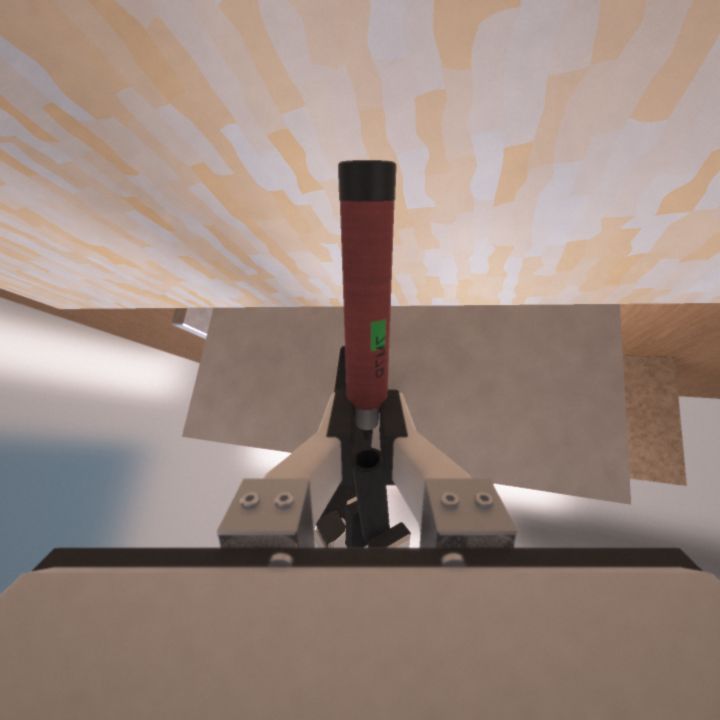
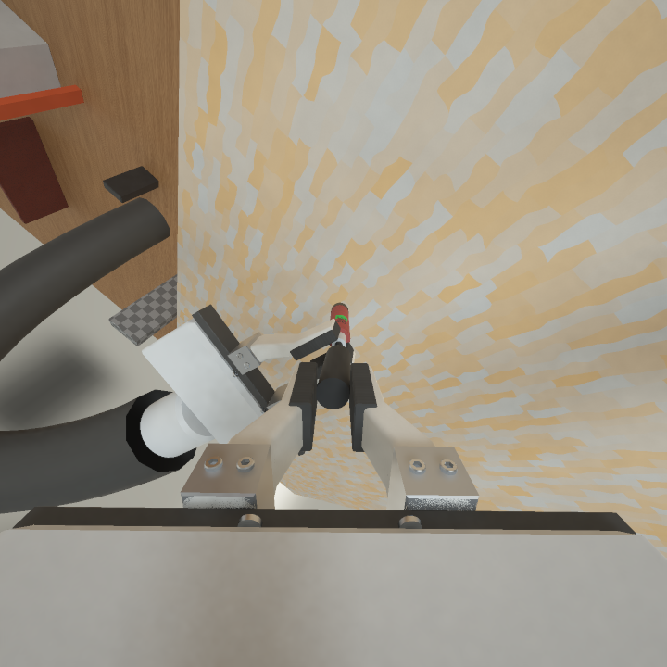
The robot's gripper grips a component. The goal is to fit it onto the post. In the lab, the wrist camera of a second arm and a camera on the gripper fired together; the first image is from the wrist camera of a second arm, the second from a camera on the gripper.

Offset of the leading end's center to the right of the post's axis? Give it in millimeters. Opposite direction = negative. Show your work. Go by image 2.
Leading end at (338,356), post at (338,349)
Gap along the axis ≈ 12.8 mm
Pushed straight on, it lands at (338,349)
Its miss has a component of 0.0 px to the right
Scale that way ≈ 1.53 px/mm
Offset = 0.0 / 1.53 = 0.0 mm
Answer: 0.0
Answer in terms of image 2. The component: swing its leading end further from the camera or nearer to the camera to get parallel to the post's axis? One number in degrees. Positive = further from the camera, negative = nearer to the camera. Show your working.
Leading end at (338,356)
50 mm back along its center line: (333,390)
If it were straight, that would be at (336,399)
The difference has a component of 7.8 px nearer to the camera
At about 1.94 px/mm, that's 7.8 / 1.94 = 4.0 mm
Its back end leans asin(4.0 / 50) = 5° that way, so its leading end points further from the camera
Answer: -5
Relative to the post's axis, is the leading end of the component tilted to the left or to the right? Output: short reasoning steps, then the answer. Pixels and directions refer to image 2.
Leading end at (338,356)
50 mm back along its center line: (333,390)
If it were straight, that would be at (336,399)
The difference has a component of 3.9 px to the left
At about 2.2 px/mm, that's 3.9 / 2.2 = 1.8 mm
Its back end leans asin(1.8 / 50) = 2° that way, so its leading end points to the right
Answer: right
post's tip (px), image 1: (367,437)
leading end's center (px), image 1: (367,458)
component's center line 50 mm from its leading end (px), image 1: (375,526)
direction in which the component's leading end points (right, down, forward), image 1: [-0.09, -0.87, -0.48]
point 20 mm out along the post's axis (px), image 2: (338,361)
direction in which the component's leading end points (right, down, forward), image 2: [0.04, -0.25, 0.97]
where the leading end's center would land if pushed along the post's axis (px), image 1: (367,437)
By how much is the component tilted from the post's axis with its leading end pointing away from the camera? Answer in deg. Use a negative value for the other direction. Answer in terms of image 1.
-1
